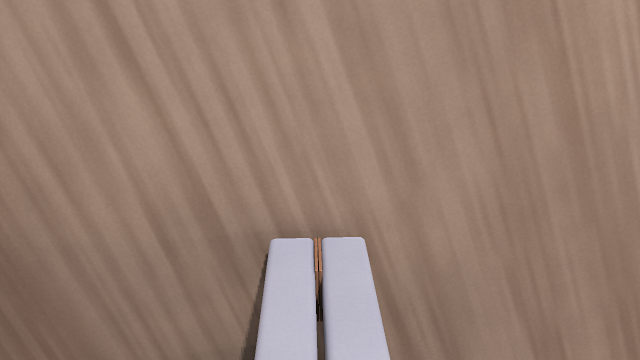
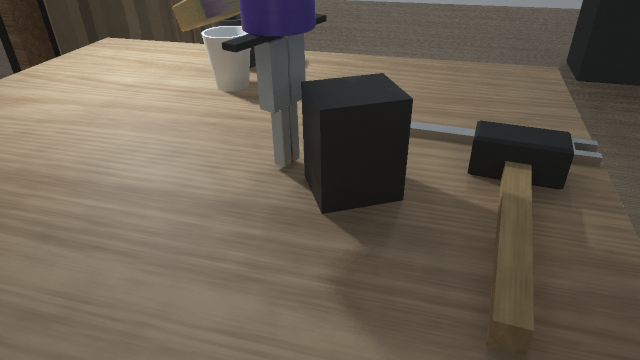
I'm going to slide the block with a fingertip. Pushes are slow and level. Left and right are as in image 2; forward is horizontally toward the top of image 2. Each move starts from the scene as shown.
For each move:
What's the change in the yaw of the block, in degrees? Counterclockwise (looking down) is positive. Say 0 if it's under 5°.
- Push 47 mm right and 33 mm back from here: 9
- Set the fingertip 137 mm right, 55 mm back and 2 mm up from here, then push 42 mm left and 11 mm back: -21
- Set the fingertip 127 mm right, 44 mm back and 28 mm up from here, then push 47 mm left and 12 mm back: -35
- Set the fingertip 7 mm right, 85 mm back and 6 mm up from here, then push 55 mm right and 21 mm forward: 30
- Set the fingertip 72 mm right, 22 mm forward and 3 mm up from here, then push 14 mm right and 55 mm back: -34
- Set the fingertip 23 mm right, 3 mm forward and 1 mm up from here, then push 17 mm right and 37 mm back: 27
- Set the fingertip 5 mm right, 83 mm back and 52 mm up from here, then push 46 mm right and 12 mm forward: 23
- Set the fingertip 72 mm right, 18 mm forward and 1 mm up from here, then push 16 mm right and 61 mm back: -42
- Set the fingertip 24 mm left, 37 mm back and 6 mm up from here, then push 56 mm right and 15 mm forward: -23
